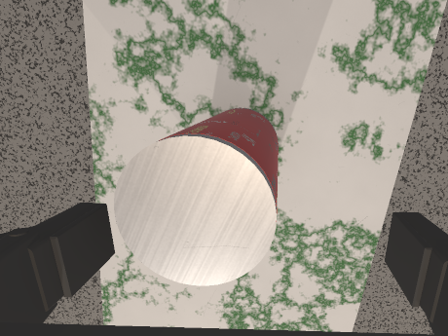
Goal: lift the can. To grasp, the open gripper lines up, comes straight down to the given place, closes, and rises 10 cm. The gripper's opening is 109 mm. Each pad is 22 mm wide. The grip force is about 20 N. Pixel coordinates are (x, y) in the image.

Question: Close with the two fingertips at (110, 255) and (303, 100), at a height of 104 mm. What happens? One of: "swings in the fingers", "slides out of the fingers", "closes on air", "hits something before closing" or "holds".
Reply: holds
